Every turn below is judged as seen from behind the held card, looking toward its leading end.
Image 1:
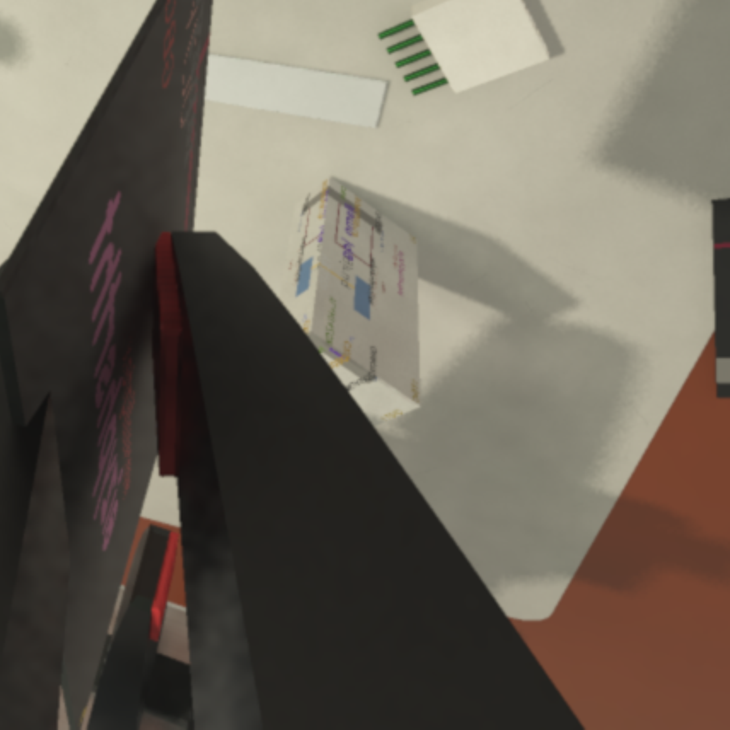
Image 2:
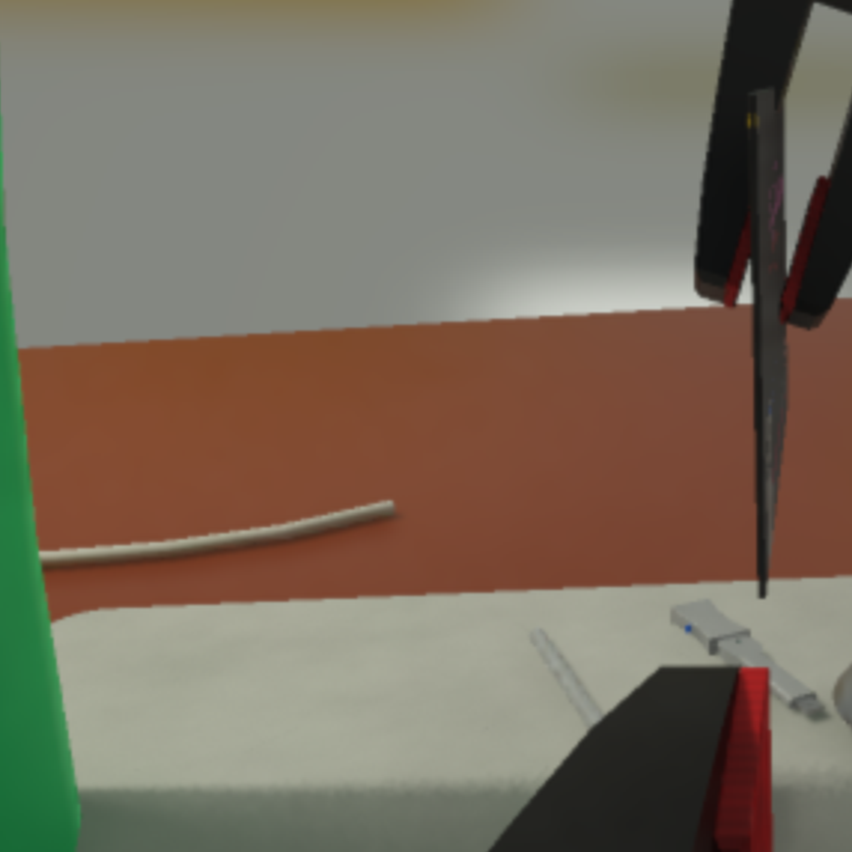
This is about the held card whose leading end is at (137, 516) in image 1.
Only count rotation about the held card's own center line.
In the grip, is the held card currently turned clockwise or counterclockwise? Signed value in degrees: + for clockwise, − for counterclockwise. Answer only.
17.2
